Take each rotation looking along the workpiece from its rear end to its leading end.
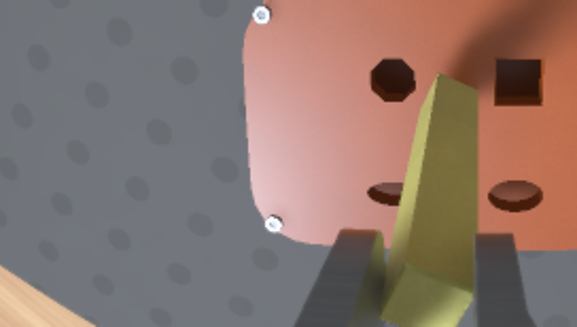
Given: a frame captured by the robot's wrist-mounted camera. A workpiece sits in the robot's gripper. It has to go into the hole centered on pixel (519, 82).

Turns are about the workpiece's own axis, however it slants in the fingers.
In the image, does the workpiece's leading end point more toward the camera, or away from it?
Away

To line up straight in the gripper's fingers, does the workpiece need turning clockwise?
No
